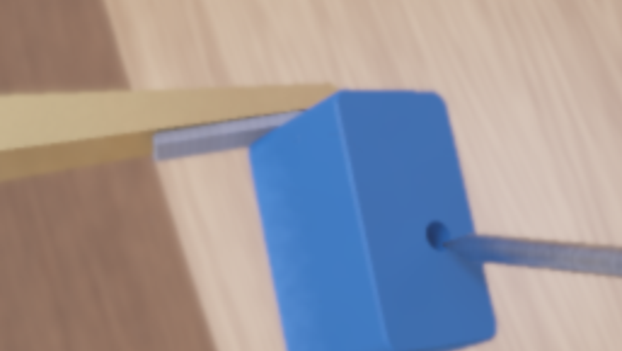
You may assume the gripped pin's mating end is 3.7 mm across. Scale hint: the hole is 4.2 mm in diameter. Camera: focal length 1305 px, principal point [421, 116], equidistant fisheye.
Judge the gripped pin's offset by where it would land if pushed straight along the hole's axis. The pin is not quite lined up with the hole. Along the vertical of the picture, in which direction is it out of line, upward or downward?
Downward

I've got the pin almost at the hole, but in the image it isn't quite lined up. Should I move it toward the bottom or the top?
top

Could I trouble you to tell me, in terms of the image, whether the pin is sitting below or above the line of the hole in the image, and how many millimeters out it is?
Below, 1.3 mm

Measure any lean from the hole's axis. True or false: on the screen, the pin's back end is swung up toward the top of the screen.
False

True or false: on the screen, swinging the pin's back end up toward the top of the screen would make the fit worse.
False
